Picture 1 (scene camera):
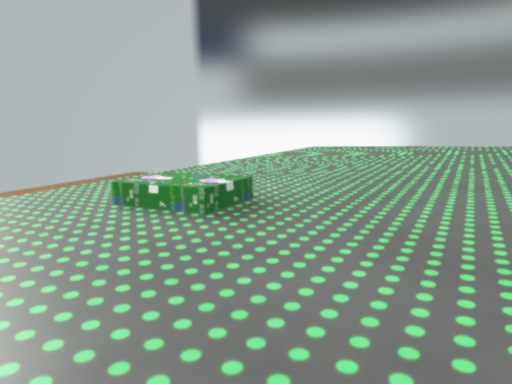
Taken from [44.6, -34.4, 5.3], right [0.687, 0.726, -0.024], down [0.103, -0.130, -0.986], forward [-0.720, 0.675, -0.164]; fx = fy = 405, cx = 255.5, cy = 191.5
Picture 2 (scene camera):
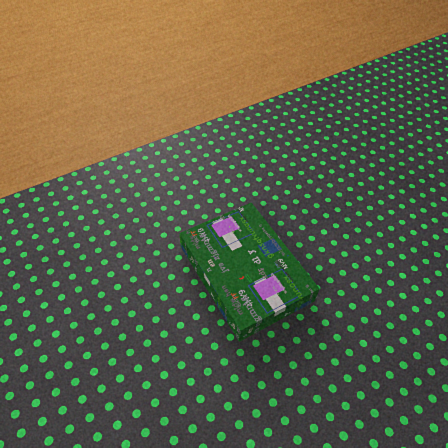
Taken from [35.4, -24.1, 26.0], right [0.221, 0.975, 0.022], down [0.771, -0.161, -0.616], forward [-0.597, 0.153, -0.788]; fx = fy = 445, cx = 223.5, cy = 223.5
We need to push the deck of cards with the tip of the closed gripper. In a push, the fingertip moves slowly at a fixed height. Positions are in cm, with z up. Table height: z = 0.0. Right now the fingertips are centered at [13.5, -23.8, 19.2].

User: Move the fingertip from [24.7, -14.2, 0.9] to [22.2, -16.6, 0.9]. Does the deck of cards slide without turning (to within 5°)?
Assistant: Yes.
